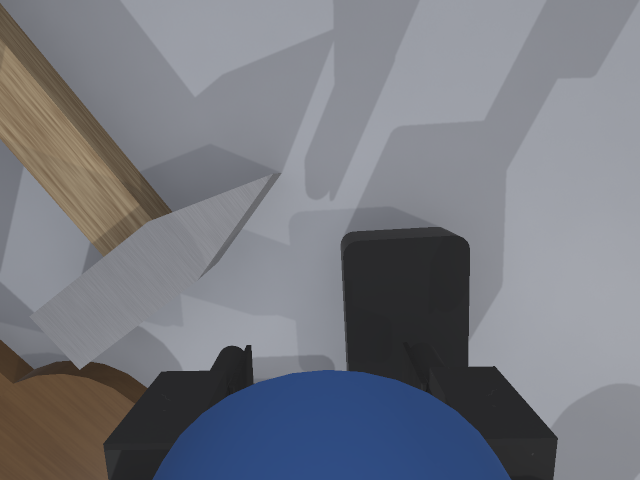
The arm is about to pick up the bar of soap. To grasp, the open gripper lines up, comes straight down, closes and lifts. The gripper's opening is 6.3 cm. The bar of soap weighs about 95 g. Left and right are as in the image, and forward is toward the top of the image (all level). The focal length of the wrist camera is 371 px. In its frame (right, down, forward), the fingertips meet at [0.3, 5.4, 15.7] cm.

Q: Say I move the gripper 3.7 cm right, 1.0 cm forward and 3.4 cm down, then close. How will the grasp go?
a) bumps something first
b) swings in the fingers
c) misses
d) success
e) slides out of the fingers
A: d

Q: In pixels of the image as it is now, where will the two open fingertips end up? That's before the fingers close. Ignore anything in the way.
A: [337, 317] and [462, 315]

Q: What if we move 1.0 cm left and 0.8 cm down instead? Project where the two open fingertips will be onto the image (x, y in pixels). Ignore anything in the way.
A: [233, 359] and [374, 357]

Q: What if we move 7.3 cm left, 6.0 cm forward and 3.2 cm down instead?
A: [111, 219] and [241, 217]

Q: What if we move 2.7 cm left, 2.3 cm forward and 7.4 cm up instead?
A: [61, 452] and [352, 448]

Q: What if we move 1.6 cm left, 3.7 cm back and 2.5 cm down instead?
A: [233, 409] and [357, 408]
